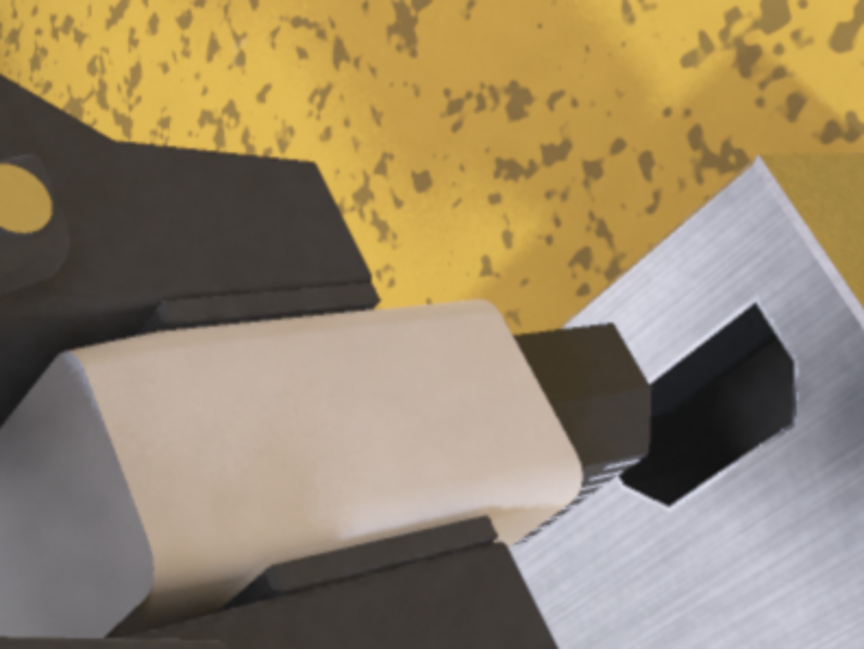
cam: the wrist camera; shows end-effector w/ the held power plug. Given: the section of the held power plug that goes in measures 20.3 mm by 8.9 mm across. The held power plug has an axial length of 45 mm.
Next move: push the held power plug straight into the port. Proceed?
Yes. It's lined up and straight, so push it straight in.
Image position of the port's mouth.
(698, 416)
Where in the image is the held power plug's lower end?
(558, 444)
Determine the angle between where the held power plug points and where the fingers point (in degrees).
0
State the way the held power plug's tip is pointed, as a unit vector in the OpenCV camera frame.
[0.79, 0.00, 0.61]
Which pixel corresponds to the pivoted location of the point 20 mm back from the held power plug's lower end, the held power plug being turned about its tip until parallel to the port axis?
(360, 483)
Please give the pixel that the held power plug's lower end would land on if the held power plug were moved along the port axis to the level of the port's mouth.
(698, 416)
